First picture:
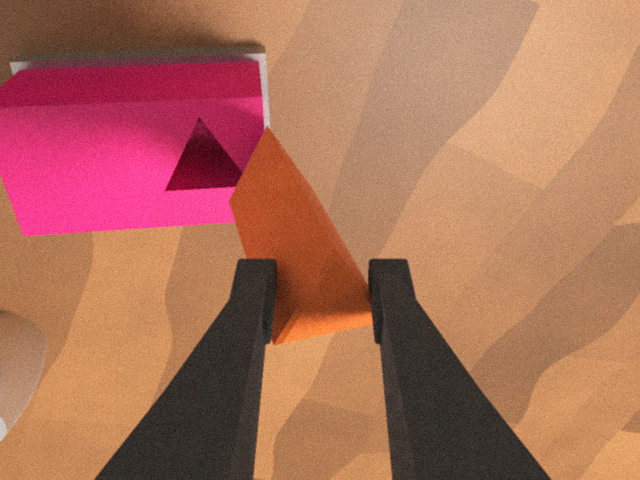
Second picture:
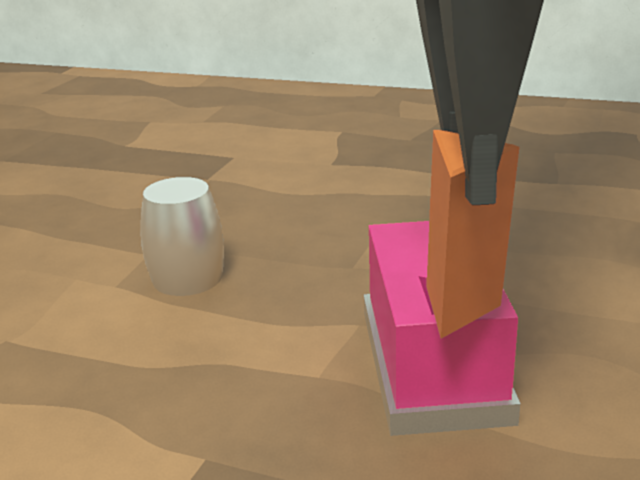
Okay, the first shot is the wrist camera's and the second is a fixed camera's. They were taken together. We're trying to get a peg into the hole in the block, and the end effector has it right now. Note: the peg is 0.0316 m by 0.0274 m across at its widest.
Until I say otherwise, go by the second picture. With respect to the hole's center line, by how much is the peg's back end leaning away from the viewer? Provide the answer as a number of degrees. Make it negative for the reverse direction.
-9.7
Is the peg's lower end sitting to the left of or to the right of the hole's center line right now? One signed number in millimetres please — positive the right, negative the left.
4.0
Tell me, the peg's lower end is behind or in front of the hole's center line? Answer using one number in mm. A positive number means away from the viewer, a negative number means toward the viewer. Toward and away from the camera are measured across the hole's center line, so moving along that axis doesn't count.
-22.4
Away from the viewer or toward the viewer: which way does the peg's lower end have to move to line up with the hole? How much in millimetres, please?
Away, 22.4 mm
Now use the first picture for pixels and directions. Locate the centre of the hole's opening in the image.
[205, 166]
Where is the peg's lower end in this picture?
[269, 171]
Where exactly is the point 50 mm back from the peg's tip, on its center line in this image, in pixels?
[306, 249]
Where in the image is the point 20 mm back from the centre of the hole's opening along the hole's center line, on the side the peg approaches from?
[202, 193]
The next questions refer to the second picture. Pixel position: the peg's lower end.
[455, 311]
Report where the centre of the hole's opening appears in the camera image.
[446, 293]
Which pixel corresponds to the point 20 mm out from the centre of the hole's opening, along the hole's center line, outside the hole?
[447, 252]
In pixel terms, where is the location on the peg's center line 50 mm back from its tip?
[463, 209]
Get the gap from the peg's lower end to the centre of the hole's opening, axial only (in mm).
5.0 mm
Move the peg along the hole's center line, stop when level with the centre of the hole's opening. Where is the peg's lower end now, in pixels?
[455, 322]
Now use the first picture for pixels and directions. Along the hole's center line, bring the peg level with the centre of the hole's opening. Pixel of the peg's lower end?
[268, 165]
